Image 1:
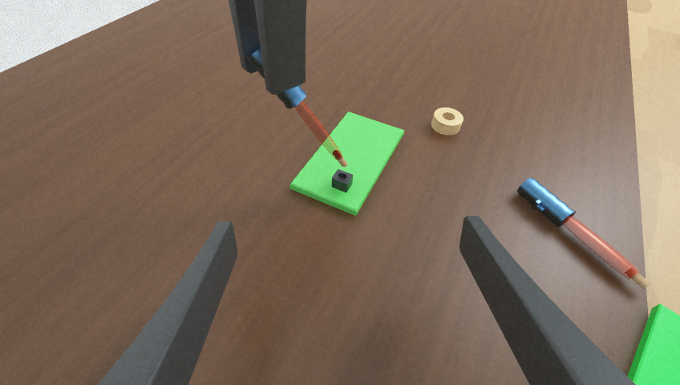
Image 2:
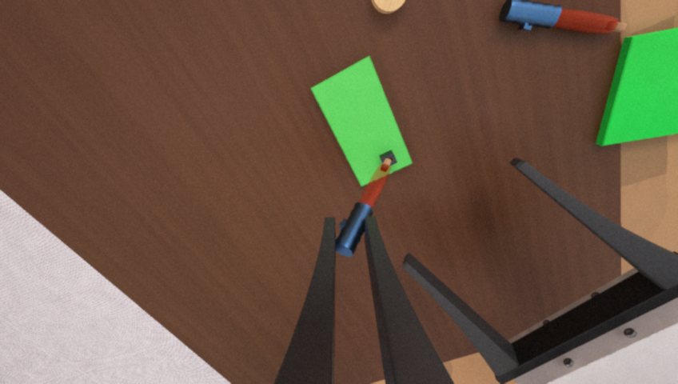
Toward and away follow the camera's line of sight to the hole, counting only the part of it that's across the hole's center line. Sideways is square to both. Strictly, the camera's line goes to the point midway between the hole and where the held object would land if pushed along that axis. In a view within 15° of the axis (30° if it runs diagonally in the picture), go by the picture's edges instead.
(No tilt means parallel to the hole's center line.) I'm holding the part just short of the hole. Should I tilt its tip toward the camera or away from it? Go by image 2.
Away from the camera.
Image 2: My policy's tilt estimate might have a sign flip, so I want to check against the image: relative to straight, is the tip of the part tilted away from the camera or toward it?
The tip is tilted toward the camera.
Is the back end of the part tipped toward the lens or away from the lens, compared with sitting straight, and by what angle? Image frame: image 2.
Away from the lens, 8°
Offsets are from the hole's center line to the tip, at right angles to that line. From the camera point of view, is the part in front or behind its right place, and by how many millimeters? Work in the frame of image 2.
In front, 2.6 mm
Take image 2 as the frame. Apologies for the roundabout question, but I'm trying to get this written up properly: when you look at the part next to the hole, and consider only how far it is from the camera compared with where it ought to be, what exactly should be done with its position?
Move it farther from the camera
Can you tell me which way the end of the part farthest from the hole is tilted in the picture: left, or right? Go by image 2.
Left
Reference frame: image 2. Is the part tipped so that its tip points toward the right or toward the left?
Its tip points toward the right.
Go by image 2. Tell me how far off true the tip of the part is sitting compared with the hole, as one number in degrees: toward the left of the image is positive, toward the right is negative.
-34°
